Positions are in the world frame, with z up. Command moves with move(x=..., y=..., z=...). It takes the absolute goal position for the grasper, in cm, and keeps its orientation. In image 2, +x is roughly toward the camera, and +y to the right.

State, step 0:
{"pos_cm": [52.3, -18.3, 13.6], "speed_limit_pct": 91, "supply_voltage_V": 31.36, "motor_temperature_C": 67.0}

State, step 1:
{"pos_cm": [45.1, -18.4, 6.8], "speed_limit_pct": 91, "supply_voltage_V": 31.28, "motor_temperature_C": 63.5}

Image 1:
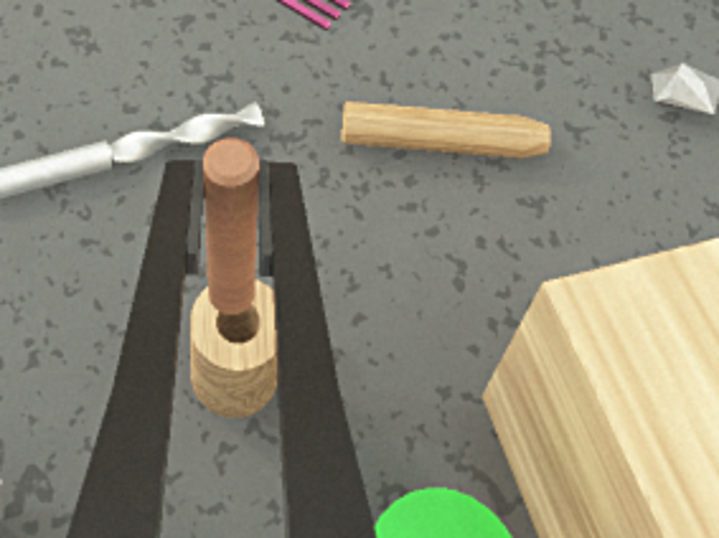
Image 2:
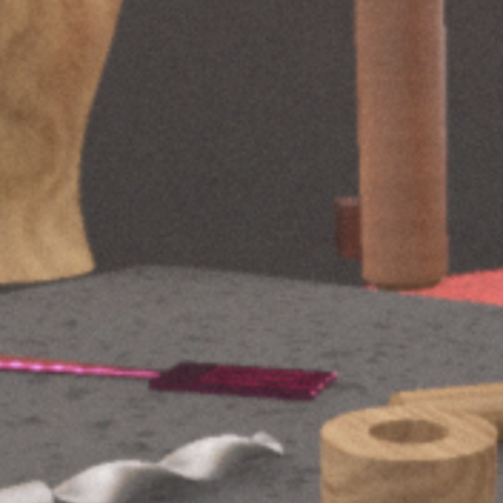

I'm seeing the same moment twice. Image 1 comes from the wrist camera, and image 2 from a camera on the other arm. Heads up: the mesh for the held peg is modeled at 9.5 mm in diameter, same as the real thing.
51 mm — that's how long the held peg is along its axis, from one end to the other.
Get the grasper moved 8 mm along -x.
move(x=44.3, y=-18.4, z=6.8)
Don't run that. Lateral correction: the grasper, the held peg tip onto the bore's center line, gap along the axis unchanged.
move(x=44.8, y=-18.3, z=6.8)
